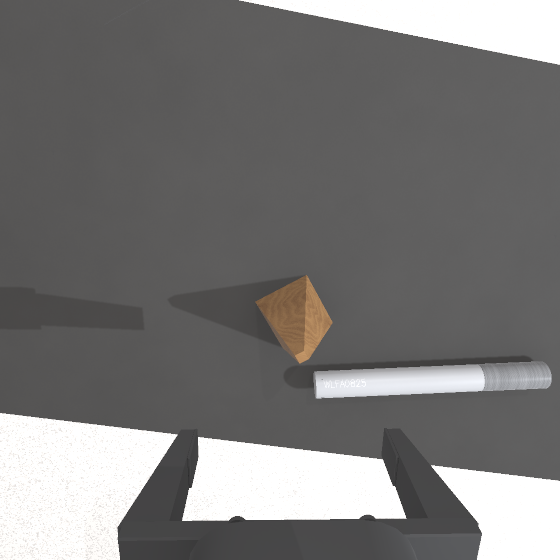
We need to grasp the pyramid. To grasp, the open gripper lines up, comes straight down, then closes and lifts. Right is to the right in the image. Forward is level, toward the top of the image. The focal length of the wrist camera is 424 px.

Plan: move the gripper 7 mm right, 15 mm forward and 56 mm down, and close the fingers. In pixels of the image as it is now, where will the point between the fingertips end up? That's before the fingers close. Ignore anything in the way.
(299, 342)

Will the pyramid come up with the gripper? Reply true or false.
true
